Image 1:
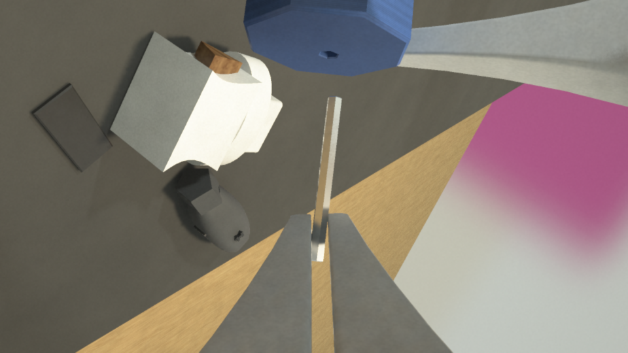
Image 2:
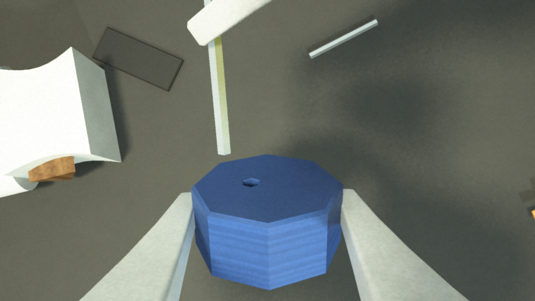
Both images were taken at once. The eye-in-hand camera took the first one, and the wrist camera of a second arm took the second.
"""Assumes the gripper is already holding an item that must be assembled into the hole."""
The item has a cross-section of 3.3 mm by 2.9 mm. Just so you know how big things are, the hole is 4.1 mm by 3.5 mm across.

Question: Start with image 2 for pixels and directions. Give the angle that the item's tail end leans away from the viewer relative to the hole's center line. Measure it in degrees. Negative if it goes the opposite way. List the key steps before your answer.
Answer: Tip at [224, 153]
20 mm back along its center line: [217, 65]
If it were straight, that would be at [219, 66]
The difference has a component of 0.7 px away from the viewer
At about 1.1 px/mm, that's 0.7 / 1.1 = 0.6 mm
Its tail end leans asin(0.6 / 20) = 2° that way, so its tip points toward the viewer
=> +2
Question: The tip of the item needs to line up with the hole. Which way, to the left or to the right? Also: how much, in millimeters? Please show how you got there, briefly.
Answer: Tip at [224, 153], hole at [251, 182]
Gap along the axis ≈ 7.7 mm
Pushed straight in, it lands at [226, 183]
Its miss has a component of 24.7 px to the left
Scale that way ≈ 4.29 px/mm
Offset = 24.7 / 4.29 = 5.8 mm
=> Right, 5.8 mm
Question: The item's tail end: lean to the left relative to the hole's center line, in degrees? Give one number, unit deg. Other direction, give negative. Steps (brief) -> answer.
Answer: Tip at [224, 153]
20 mm back along its center line: [217, 65]
If it were straight, that would be at [219, 66]
The difference has a component of 2.6 px to the left
At about 4.75 px/mm, that's 2.6 / 4.75 = 0.5 mm
Its tail end leans asin(0.5 / 20) = 1° that way, so its tip points to the right
=> +1
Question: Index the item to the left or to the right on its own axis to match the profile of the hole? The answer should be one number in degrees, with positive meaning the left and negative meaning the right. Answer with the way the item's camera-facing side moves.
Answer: +1
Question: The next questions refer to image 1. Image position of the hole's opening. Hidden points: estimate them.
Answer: [328, 54]
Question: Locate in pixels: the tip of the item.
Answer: [334, 97]
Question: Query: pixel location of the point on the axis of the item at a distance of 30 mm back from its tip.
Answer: [319, 233]
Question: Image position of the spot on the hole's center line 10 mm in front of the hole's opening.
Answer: [324, 99]
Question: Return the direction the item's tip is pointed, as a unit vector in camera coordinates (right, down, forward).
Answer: [0.12, -0.98, 0.14]
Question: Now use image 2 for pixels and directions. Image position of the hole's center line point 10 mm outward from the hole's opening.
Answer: [249, 143]
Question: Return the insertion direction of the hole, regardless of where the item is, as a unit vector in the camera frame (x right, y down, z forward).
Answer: [0.01, 0.92, 0.39]
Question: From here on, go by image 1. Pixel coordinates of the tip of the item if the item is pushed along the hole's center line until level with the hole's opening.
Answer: [338, 64]
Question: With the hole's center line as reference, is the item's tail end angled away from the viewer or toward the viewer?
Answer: Away
